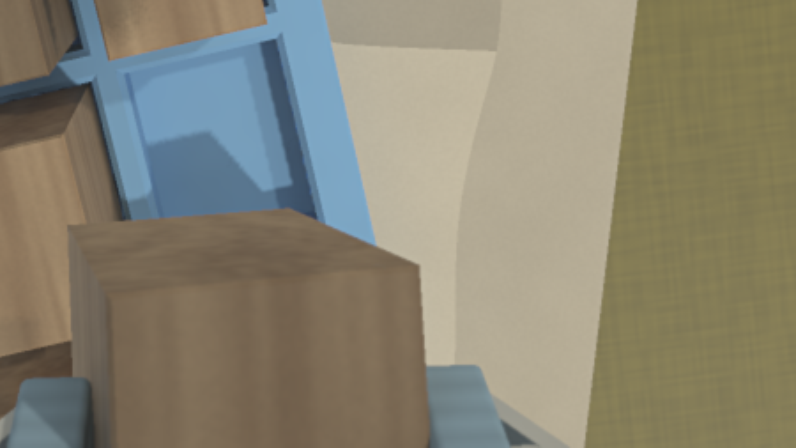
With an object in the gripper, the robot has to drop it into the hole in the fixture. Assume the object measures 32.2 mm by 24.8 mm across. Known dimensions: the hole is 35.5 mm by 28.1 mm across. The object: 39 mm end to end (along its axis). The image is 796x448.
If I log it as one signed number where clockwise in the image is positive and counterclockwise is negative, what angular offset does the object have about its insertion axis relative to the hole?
12°

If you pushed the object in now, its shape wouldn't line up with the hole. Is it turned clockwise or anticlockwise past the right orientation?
It's turned clockwise past it.

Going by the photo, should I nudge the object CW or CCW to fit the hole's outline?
Nudge it 12° CCW.

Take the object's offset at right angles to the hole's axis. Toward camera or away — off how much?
2.7 mm away from the camera.

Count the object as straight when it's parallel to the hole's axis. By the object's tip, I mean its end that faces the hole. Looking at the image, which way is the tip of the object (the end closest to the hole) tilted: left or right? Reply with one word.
left

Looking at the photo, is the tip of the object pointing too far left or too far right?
It's pointing too far left.

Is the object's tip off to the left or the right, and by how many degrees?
The left, 11°

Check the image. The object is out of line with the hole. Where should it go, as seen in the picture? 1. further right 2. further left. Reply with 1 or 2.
1

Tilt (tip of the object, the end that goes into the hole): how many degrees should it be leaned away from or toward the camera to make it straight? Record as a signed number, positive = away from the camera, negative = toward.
-11°
